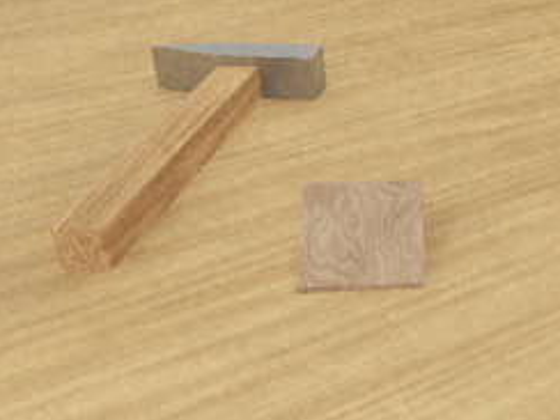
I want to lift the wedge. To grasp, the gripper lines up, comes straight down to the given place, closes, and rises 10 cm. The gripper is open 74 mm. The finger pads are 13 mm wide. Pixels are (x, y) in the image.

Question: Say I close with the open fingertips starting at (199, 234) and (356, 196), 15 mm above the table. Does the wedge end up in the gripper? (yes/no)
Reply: no
